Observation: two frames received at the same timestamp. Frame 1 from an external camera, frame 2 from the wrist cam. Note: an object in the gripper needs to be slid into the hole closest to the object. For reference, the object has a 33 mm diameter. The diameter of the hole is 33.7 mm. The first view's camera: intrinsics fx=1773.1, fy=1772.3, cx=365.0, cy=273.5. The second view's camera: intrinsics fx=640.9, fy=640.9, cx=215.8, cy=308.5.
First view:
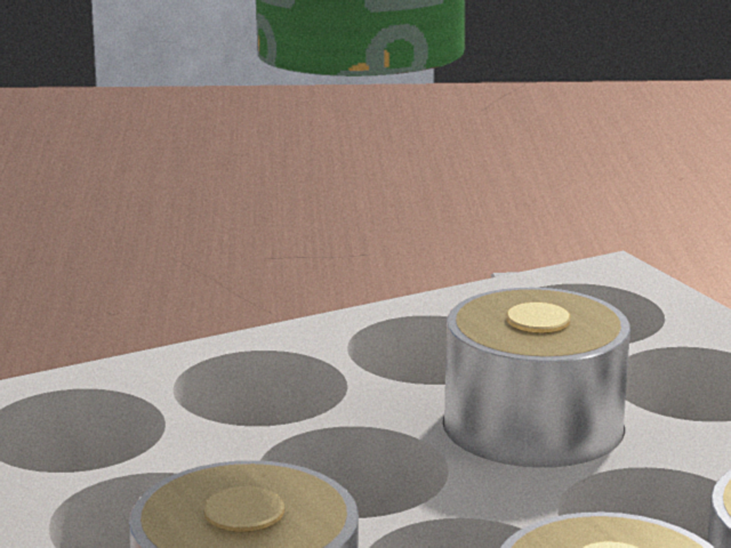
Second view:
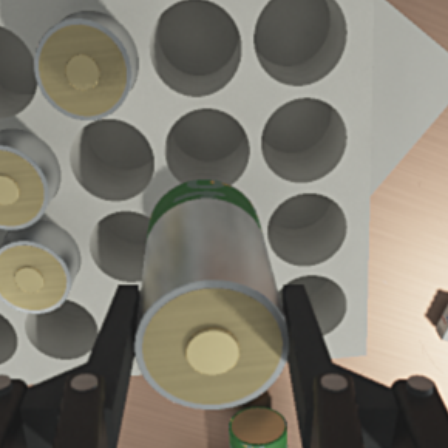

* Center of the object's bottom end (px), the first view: (360, 53)
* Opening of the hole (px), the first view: (352, 470)
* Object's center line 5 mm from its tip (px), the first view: (360, 22)
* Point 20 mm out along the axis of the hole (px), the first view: (352, 366)
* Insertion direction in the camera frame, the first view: [0.00, 0.93, 0.38]
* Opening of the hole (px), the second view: (207, 151)
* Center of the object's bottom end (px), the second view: (204, 232)
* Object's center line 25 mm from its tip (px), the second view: (207, 271)
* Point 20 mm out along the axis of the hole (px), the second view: (206, 168)
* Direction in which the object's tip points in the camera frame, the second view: [-0.04, -0.51, 0.86]
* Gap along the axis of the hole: 75.0 mm
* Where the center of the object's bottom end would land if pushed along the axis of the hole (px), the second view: (207, 154)
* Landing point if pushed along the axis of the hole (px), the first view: (359, 468)
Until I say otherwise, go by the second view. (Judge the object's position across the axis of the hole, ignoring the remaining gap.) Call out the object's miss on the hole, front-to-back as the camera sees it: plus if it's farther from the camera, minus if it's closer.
+1.2 mm
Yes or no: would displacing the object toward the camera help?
Yes
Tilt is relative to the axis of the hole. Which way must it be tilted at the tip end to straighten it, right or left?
right
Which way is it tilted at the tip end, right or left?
left
